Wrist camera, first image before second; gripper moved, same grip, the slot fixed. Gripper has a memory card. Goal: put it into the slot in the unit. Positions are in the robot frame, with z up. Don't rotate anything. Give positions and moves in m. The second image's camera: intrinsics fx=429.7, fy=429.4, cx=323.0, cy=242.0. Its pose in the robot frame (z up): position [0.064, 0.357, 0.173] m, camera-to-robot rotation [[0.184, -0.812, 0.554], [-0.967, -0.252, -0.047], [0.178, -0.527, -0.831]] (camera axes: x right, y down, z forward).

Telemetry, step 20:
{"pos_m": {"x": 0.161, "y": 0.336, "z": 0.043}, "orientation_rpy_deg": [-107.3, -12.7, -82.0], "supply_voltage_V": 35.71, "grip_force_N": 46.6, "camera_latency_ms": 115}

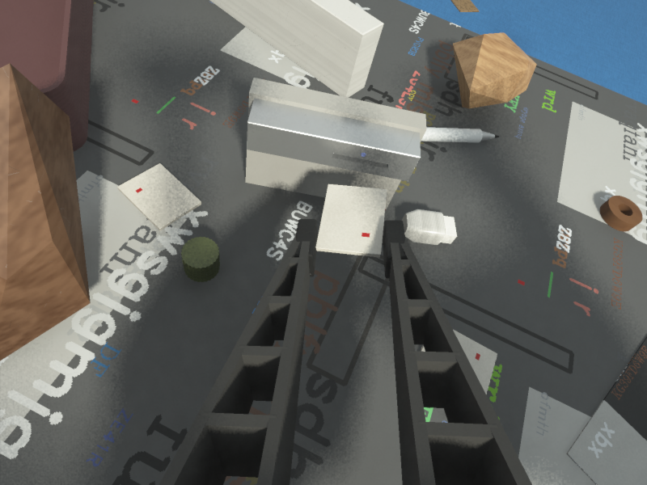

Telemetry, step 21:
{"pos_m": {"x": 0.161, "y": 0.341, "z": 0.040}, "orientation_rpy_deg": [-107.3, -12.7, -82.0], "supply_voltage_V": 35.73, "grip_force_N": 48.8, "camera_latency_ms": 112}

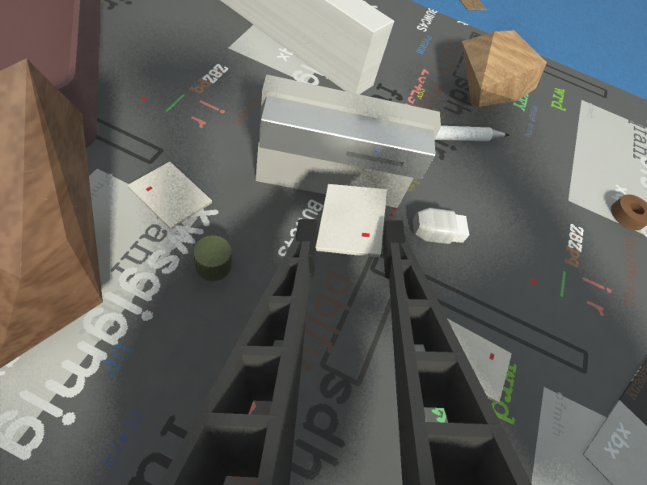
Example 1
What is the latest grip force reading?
48.8 N
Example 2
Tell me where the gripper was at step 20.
{"x": 0.161, "y": 0.336, "z": 0.043}
